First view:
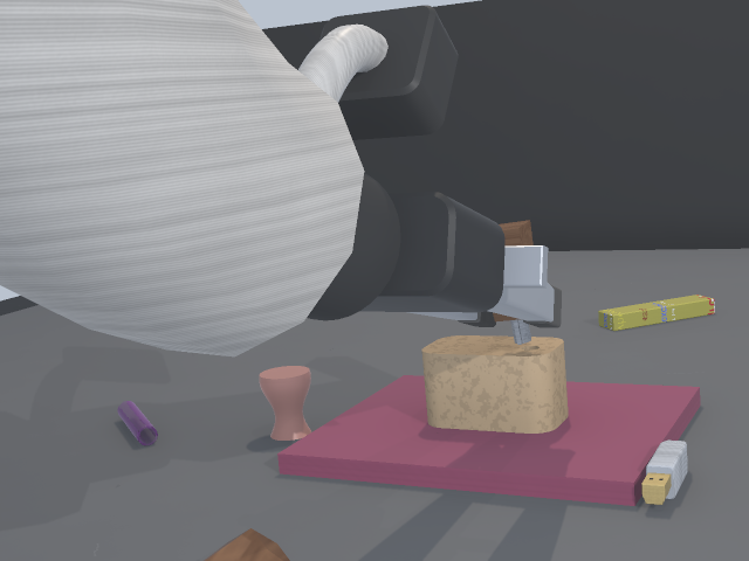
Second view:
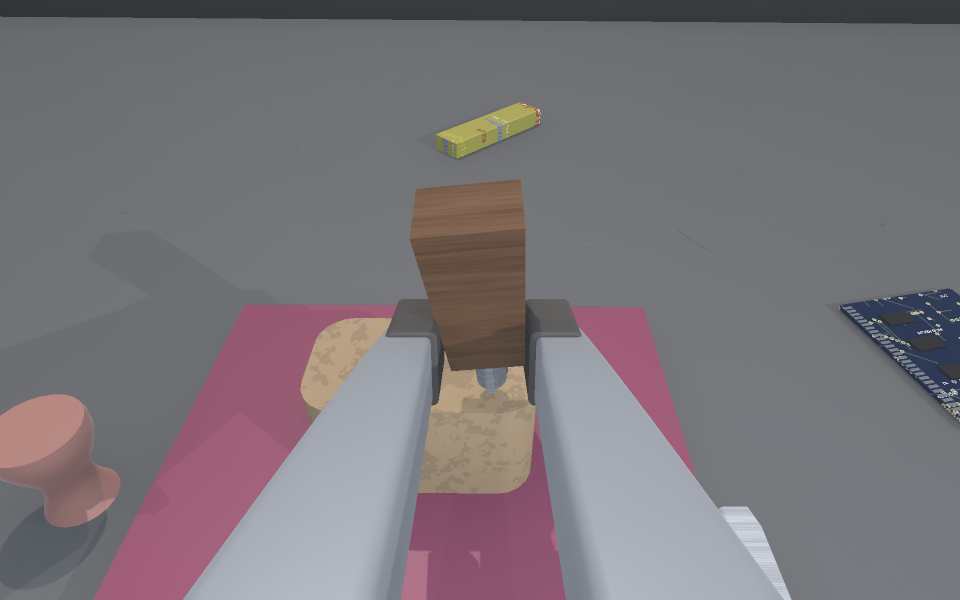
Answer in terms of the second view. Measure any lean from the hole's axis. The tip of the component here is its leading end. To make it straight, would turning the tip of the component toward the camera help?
Yes

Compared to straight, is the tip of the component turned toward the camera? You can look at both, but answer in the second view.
No

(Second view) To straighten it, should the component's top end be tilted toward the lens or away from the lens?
Away from the lens, 4 degrees.

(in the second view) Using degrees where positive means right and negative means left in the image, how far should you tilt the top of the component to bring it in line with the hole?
6°

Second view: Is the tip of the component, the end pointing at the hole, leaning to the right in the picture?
Yes

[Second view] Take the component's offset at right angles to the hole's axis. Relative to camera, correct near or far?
Far

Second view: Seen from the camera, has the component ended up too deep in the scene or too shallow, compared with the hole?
Too shallow
